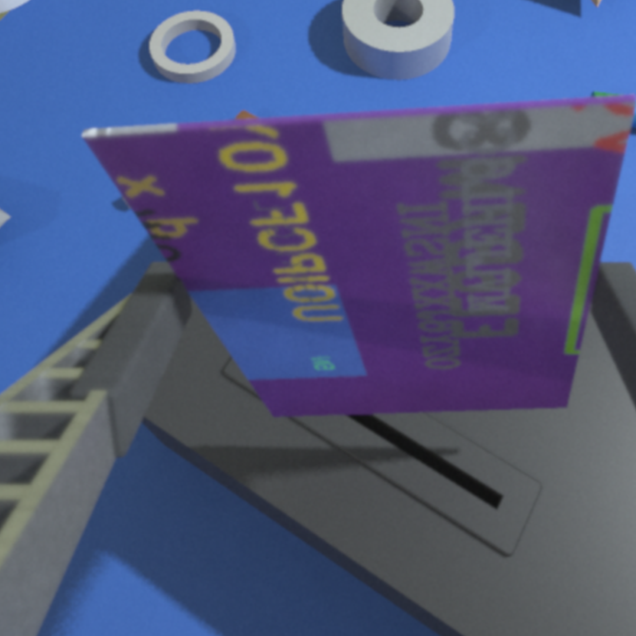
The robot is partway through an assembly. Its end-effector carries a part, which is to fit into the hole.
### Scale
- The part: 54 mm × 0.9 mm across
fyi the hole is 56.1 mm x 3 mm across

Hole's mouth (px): (376, 425)
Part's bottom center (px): (417, 410)
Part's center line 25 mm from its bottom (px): (406, 358)
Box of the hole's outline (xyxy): [260, 349, 504, 510]
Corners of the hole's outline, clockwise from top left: (268, 349), (504, 495), (497, 510), (260, 361)
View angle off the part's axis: 19°
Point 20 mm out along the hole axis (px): (376, 398)
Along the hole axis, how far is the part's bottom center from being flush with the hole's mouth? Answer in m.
Can't tell exactly when looking along the axis: roughly 0.0050 to 0.0230 m. A side view would settle it.
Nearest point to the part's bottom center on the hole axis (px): (376, 401)
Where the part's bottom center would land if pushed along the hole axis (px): (413, 433)
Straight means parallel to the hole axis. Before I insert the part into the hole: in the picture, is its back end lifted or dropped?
Lifted
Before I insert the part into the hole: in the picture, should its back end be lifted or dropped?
Dropped
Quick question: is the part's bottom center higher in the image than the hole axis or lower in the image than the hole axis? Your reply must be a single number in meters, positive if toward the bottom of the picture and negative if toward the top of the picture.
0.0015
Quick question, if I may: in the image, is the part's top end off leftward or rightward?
It is off 7° leftward.
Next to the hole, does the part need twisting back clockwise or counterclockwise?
clockwise
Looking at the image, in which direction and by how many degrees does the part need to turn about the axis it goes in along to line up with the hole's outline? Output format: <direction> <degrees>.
clockwise 31
